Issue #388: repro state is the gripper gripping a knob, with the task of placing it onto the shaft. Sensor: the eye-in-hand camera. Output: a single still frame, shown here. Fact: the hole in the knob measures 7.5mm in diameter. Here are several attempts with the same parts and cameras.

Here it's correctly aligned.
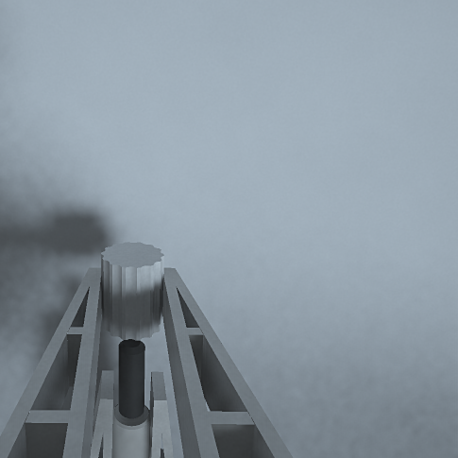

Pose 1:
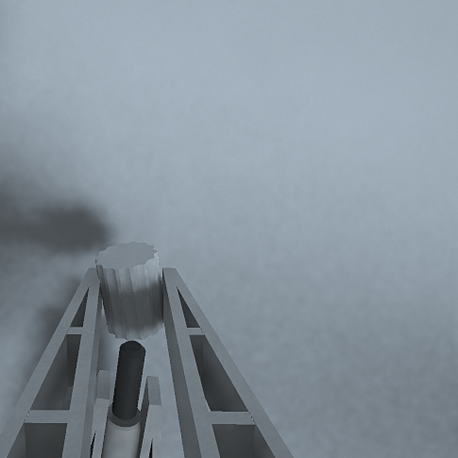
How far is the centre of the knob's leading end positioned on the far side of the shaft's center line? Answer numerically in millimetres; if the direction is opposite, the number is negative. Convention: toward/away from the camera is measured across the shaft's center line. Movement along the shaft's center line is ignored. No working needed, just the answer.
-1.3

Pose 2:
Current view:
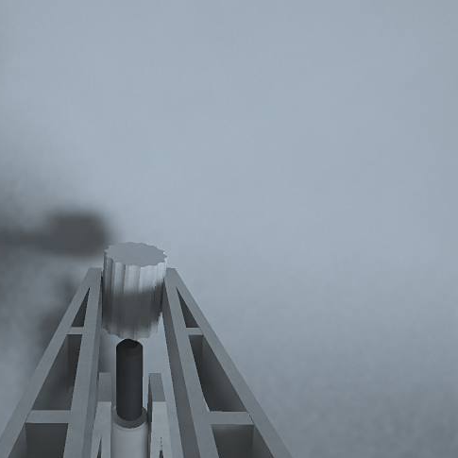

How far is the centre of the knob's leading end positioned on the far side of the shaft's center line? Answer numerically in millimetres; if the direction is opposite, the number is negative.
1.3

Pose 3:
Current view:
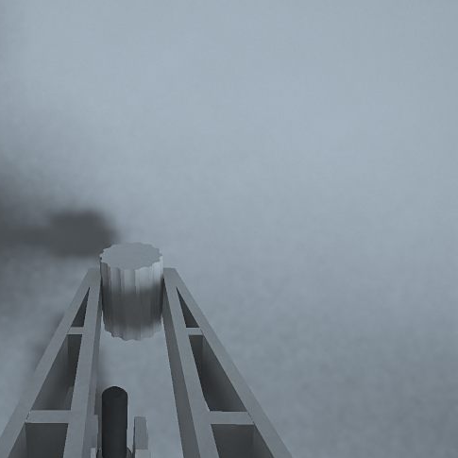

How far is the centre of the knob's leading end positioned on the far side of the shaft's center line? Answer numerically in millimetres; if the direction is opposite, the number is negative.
2.6

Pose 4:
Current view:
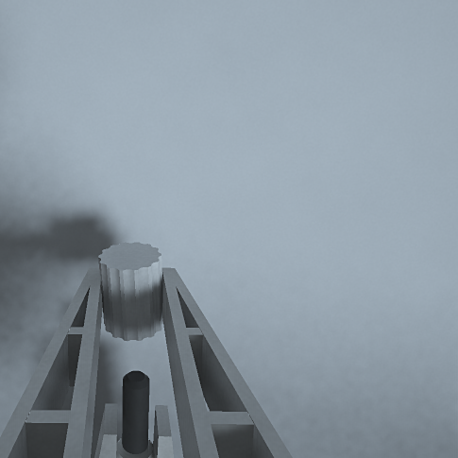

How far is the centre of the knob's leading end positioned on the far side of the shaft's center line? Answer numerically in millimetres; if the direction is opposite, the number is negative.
3.8

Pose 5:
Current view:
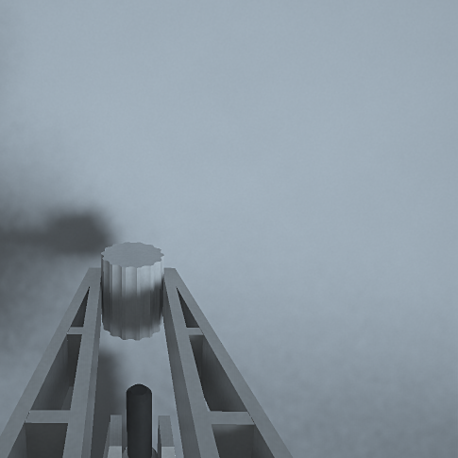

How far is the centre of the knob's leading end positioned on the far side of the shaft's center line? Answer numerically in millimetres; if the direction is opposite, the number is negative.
0.0

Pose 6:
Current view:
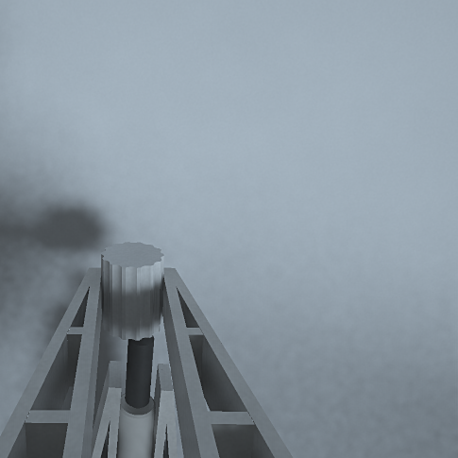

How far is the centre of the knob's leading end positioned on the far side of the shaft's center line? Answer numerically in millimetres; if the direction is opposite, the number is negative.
-3.8

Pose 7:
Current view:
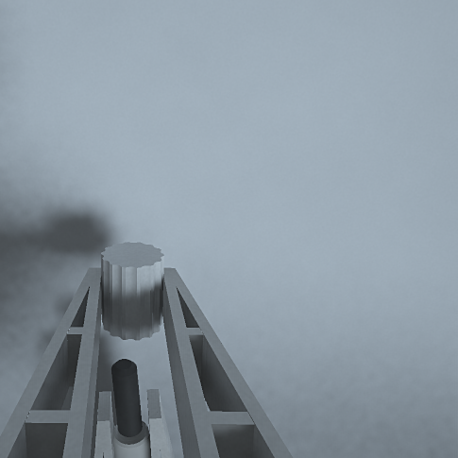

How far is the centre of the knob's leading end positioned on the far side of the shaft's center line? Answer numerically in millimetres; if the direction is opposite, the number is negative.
-2.0
